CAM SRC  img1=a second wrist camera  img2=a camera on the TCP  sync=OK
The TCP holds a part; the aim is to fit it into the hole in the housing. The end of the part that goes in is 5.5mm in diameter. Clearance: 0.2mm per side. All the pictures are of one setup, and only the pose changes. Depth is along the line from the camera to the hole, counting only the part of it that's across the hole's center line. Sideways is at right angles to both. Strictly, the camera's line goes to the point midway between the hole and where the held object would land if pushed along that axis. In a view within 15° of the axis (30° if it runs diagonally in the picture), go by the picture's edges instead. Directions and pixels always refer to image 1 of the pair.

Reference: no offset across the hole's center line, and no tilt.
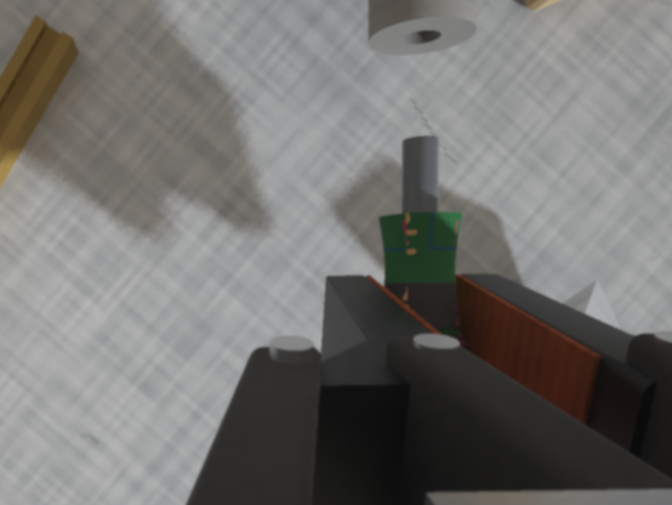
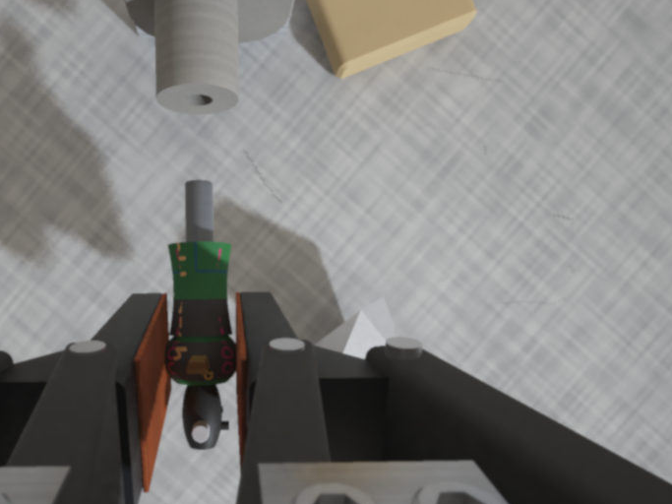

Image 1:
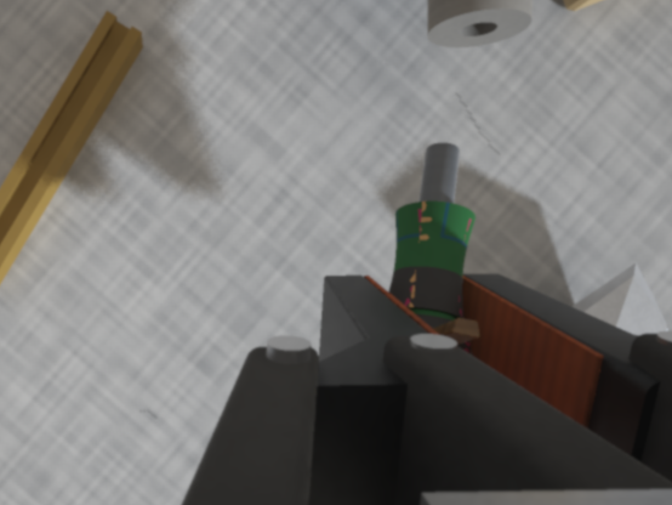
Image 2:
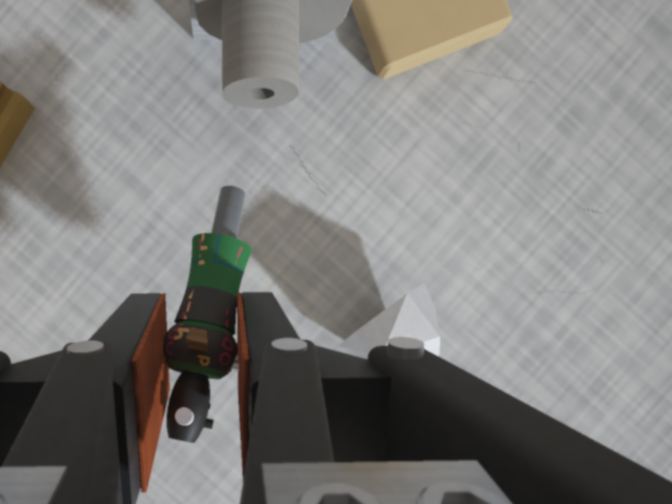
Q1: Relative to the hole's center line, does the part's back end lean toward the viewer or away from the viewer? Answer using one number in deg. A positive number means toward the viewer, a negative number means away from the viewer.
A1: 16
